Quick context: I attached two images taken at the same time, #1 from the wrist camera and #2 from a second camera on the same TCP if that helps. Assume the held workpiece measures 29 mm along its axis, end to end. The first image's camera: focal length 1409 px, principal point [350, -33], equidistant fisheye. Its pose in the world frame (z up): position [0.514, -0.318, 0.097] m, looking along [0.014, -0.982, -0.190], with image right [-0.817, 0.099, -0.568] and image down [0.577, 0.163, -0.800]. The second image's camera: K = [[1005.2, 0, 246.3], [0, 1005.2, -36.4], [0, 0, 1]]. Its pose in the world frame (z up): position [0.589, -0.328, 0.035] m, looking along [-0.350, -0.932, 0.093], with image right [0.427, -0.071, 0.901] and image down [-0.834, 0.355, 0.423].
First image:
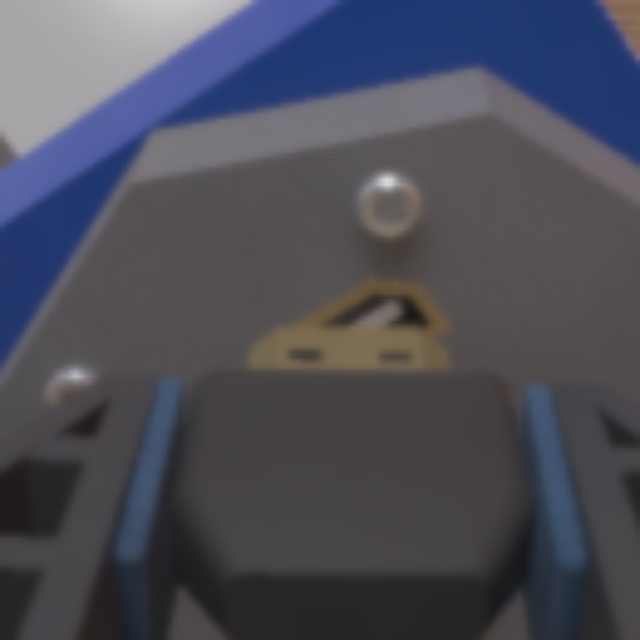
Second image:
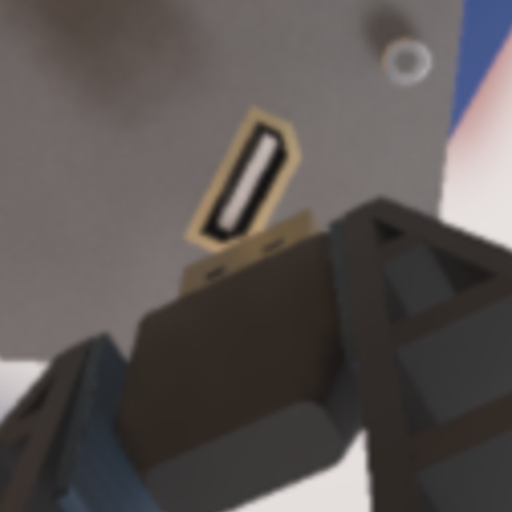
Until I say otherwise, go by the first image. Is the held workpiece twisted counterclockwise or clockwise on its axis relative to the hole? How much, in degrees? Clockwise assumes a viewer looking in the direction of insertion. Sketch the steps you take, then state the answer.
Across its tip, its midline runs from [250, 351] to [446, 352]
Matched to the hole, that would run from [269, 399] to [430, 303]
So it's rolled about 36° clockwise
Answer: clockwise, 36°
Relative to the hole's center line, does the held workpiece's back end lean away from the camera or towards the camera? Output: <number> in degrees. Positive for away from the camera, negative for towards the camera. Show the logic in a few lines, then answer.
If it were straight, the held workpiece would be seen about 30° from end-on
It's seen about 30° from end-on
Its back end leans 30 - 30 = 0°
Answer: 0
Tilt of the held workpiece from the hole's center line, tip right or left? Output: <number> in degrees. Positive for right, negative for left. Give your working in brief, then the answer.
Tip at [348, 352]
20 mm back along its center line: [353, 520]
If it were straight, that would be at [344, 516]
The difference has a component of 8.8 px right
At about 17.0 px/mm, that's 8.8 / 17.0 = 0.5 mm
Its back end leans asin(0.5 / 20) = 1° that way, so its tip points left
Answer: -1
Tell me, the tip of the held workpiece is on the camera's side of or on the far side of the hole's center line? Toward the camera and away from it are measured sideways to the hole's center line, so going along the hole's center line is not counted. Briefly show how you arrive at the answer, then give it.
The first image: tip at [348, 352], hole at [338, 347]
The second image: tip at [257, 255], hole at [247, 186]
Let g be the gap along the axis, d the offset away from the first image's camera, and s the offset to the right in the first image
s ≈ 0.8 mm
In the first image it looks 0.4 mm out along the axis: 0.49 g + 0.87 d - 0.01 s = 0.4
In the second image it looks 6.5 mm out along the axis: 0.44 g - 0.78 d + 0.44 s = 6.5
Solving: g = 7.4 mm, d = -3.7 mm
Answer: camera's side
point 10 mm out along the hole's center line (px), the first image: [335, 415]
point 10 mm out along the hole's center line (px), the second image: [246, 235]
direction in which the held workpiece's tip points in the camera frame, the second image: [0.04, -0.24, 0.97]
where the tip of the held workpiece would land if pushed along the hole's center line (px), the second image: [257, 218]
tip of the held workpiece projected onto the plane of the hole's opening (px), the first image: [350, 305]
